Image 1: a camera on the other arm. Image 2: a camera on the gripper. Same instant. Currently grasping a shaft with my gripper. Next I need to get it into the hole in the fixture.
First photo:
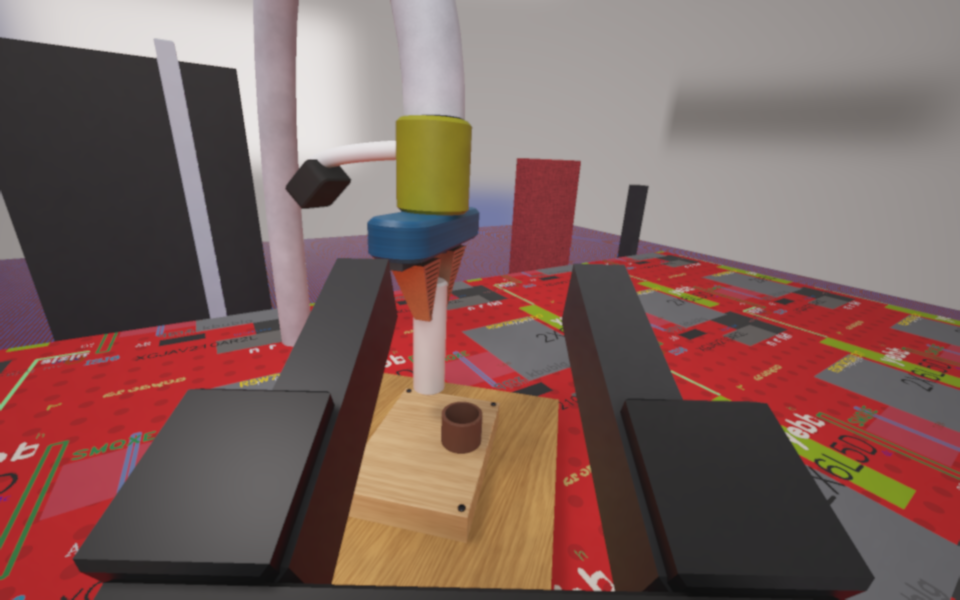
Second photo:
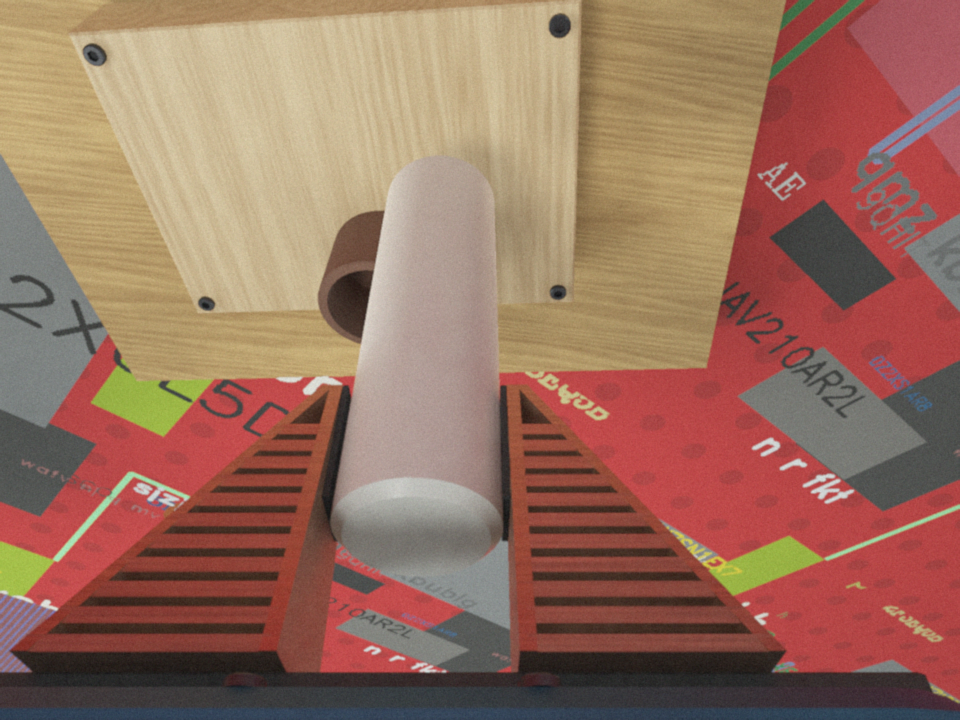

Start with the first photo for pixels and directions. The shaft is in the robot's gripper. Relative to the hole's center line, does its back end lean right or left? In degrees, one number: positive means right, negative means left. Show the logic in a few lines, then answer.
Tip at x=428, y=388
50 mm back along its center line: x=429, y=337
If it were straight, that would be at x=428, y=337
The difference has a component of 0.8 px right
At about 1.17 px/mm, that's 0.8 / 1.17 = 0.7 mm
Its back end leans asin(0.7 / 50) = 1° that way, so its tip points left
Answer: 1
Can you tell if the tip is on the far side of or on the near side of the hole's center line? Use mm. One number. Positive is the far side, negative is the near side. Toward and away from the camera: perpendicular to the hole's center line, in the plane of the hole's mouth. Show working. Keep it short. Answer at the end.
The first photo: tip at x=428, y=388, hole at x=462, y=413
The second photo: tip at x=441, y=200, hole at x=373, y=307
Let g be the gap along the axis, d the offset away from the first photo's camera, and s the offset to the right in the first photo
s ≈ -28.8 mm
In the first photo it looks 20.9 mm out along the axis: 0.81 g + 0.59 d + 0.03 s = 20.9
In the second photo it looks -31.4 mm out along the axis: 0.66 g - 0.44 d + 0.6 s = -31.4
Solving: g = 1.7 mm, d = 34.6 mm
Answer: 34.6
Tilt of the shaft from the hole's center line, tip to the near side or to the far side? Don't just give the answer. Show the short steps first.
Tip at x=428, y=388
50 mm back along its center line: x=429, y=337
If it were straight, that would be at x=428, y=337
The difference has a component of 0.9 px to the far side
At about 0.51 px/mm, that's 0.9 / 0.51 = 1.8 mm
Its back end leans asin(1.8 / 50) = 2° that way, so its tip points to the near side
Answer: Near side
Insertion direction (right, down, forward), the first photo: [-0.04, 0.94, 0.34]
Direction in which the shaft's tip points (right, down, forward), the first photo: [-0.05, 0.95, 0.31]
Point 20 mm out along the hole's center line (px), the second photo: x=363, y=353
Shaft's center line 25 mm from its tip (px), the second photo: x=437, y=256
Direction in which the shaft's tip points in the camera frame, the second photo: [0.00, -0.70, 0.71]
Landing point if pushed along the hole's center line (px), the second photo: x=442, y=196
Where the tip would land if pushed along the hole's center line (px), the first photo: x=428, y=390
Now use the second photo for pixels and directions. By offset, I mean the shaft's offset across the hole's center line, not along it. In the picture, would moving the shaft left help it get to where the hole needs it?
Yes
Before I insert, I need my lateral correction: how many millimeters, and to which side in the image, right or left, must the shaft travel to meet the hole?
12.8 mm, left
